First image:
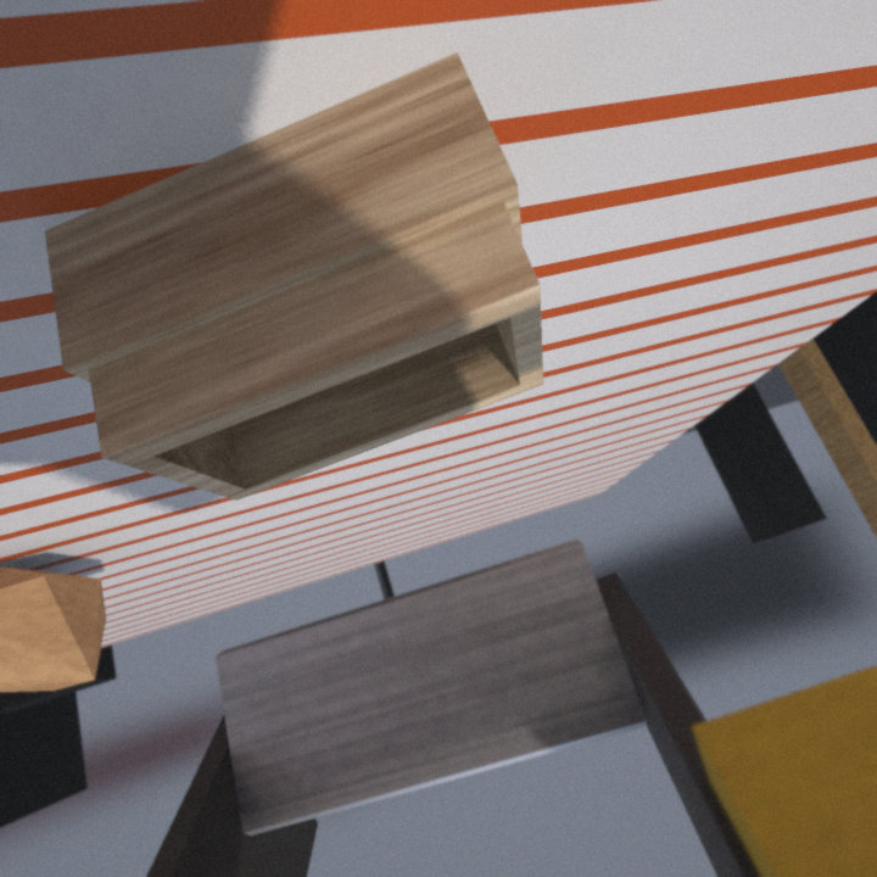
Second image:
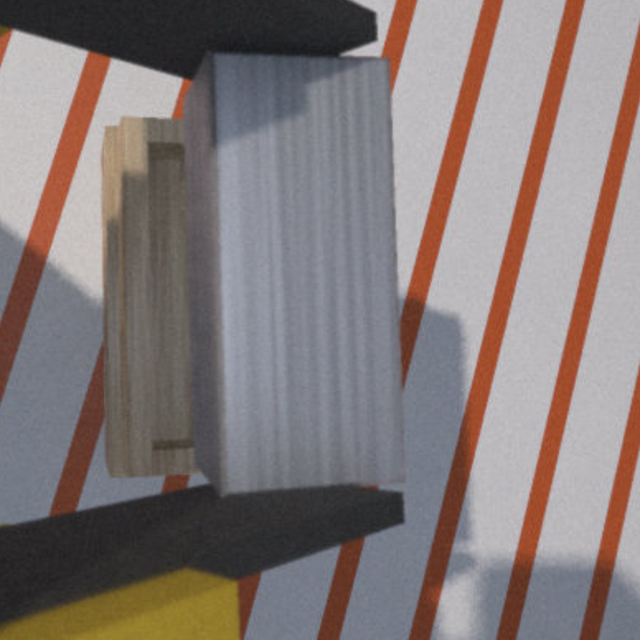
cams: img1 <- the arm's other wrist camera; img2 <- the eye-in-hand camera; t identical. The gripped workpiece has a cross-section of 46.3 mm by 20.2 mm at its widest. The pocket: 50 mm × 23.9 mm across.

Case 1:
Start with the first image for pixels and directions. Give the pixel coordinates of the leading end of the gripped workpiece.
(411, 597)

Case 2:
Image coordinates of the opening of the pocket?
(356, 416)

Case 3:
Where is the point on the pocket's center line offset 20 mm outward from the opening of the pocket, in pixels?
(395, 545)

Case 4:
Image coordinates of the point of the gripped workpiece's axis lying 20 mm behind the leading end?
(453, 756)

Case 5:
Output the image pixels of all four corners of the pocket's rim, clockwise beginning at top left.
(153, 456), (510, 317), (520, 385), (245, 489)

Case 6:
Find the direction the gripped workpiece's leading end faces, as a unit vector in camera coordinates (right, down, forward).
[-0.28, -0.91, 0.30]

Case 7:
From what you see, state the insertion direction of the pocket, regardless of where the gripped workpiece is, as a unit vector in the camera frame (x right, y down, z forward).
[-0.31, -0.90, 0.30]

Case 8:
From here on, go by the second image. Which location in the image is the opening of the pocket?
(222, 293)

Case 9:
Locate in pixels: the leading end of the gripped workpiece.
(264, 279)

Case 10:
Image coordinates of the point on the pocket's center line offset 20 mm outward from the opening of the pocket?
(248, 284)

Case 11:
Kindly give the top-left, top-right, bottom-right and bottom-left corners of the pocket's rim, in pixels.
(147, 141), (287, 146), (296, 442), (152, 450)

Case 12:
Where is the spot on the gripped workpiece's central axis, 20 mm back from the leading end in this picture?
(309, 270)

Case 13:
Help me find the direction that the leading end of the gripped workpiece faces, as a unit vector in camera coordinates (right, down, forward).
[-0.21, 0.03, 0.98]

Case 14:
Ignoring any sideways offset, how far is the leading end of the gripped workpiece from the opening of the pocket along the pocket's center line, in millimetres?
27.3 mm

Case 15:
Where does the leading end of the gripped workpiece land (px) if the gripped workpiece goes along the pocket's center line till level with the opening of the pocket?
(224, 293)

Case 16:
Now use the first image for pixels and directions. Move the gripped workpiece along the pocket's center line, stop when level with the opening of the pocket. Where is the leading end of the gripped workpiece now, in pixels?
(357, 417)

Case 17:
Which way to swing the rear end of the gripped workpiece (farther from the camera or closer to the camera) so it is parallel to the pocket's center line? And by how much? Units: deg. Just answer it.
closer, 0.3 degrees

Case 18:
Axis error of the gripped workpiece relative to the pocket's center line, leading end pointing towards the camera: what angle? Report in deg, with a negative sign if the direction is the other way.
0.3

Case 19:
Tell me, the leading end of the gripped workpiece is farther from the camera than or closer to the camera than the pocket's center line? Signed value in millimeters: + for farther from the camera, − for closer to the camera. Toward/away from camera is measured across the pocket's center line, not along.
0.4

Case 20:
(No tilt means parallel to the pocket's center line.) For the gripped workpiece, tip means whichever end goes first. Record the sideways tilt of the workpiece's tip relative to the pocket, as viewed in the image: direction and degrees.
Right, 2.0°

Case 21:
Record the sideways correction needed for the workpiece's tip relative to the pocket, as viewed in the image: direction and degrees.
Left, 2.0°

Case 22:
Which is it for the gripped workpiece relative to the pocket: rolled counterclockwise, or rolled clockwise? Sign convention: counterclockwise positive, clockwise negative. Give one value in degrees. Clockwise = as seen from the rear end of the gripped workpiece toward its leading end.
0.9

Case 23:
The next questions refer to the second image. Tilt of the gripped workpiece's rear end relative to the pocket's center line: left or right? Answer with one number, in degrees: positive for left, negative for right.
0.1
